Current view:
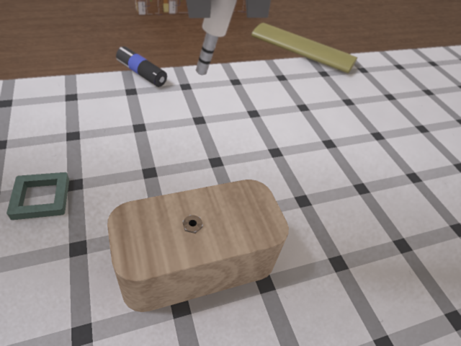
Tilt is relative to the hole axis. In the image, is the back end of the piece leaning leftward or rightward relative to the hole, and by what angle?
Rightward, 12.3°

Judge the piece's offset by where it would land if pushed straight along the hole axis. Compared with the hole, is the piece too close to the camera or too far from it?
Too far
